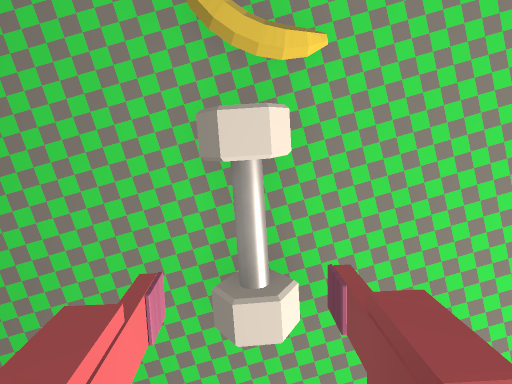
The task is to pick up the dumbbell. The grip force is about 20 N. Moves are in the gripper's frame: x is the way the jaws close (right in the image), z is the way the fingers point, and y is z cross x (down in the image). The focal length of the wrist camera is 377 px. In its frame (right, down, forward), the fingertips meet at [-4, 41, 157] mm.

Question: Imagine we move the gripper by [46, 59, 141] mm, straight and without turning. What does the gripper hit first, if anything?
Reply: The dumbbell
